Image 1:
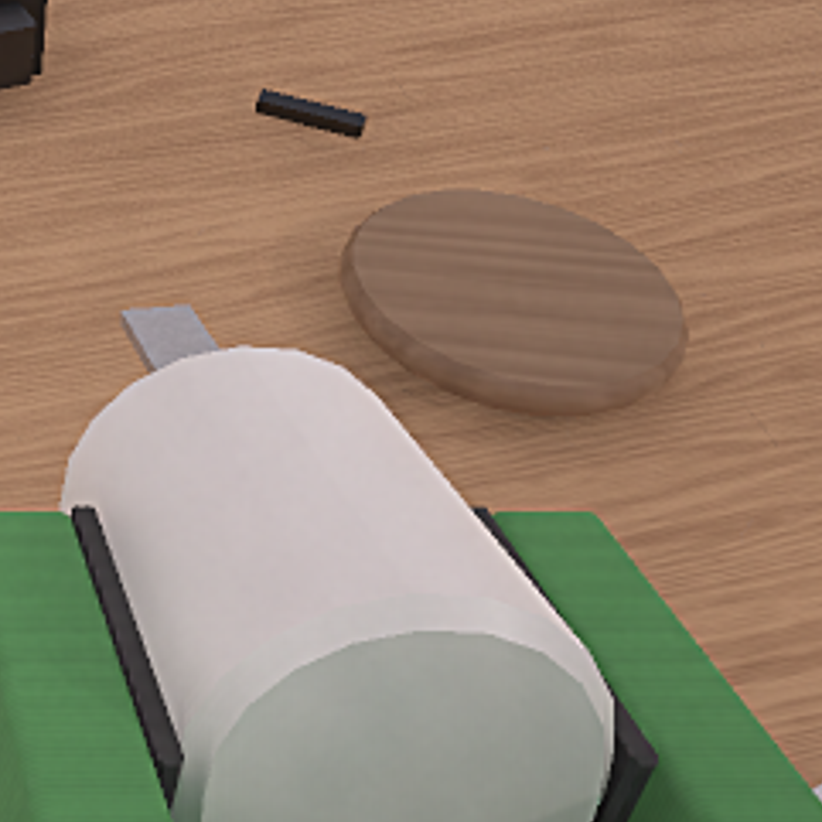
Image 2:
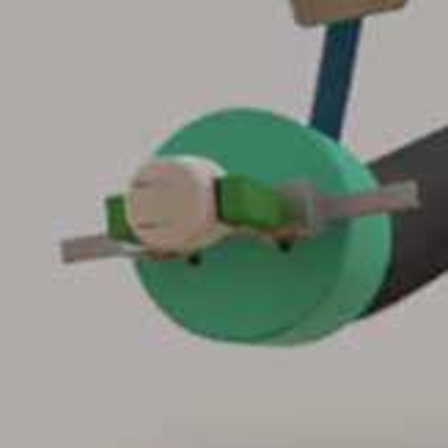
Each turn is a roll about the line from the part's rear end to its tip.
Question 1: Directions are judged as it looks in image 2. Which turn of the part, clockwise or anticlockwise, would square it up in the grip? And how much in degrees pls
5° anticlockwise
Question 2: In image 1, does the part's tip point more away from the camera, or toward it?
Away
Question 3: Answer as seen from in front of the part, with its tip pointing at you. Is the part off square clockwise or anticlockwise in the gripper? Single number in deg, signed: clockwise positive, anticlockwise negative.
5
